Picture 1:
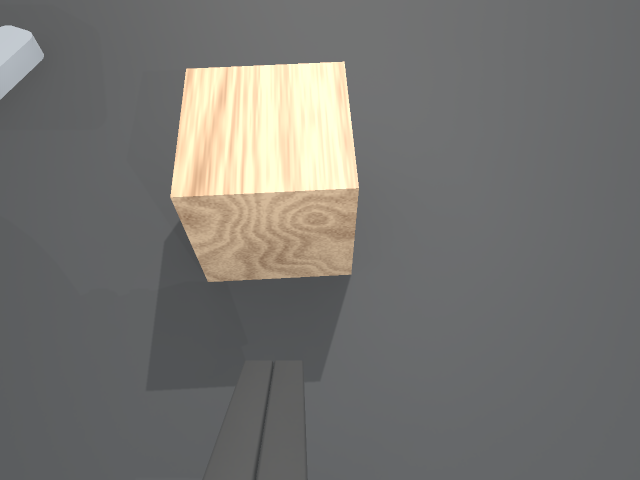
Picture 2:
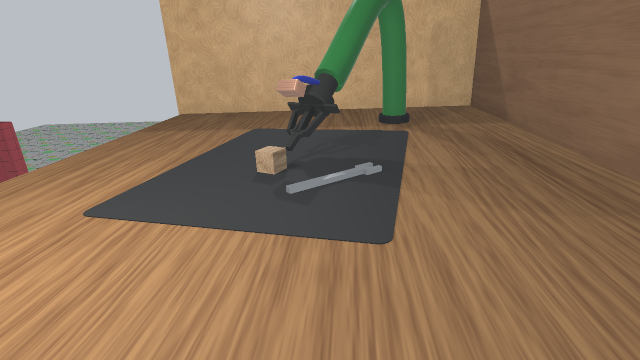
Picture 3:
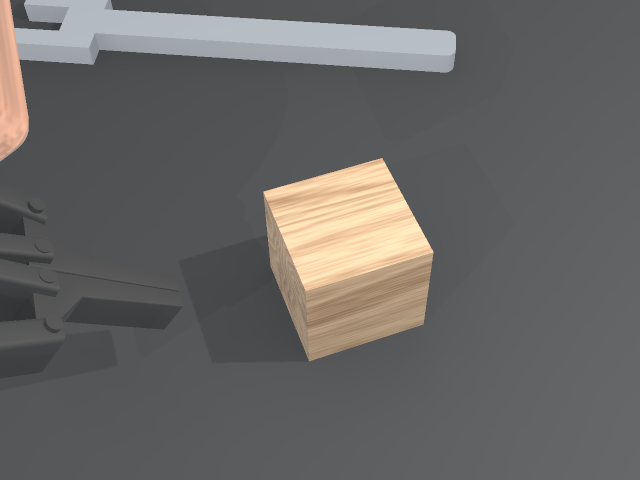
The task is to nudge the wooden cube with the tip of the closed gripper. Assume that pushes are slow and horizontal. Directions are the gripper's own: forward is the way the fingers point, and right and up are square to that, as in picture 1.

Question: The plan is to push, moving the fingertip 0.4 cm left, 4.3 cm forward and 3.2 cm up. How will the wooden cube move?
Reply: It slides along with almost no turn.

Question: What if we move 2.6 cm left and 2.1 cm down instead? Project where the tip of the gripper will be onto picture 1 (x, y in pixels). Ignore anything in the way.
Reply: (156, 467)

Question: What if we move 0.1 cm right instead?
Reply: (281, 386)
